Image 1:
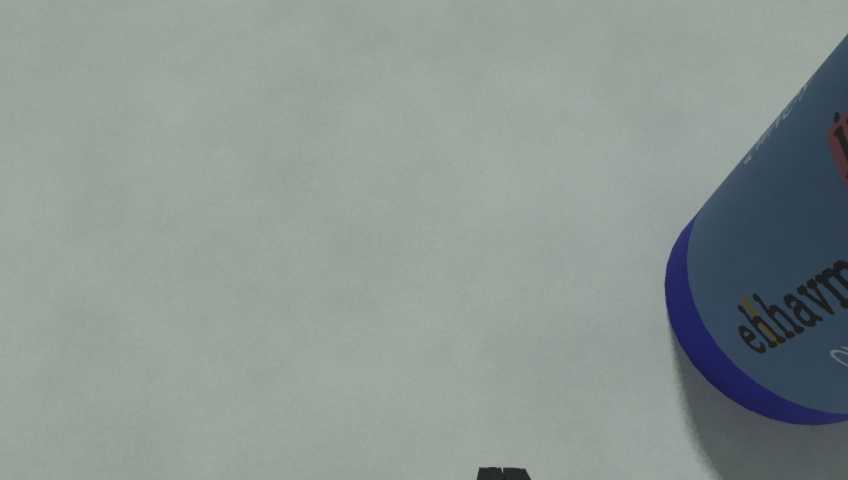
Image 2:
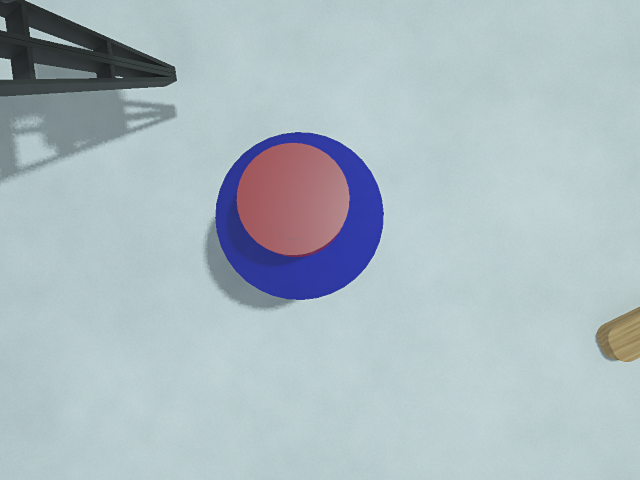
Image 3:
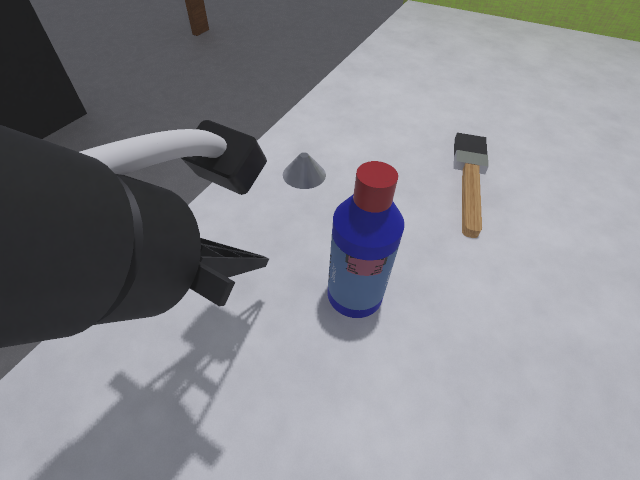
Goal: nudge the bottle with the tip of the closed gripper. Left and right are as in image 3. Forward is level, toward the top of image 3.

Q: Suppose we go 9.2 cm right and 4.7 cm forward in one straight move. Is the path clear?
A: No
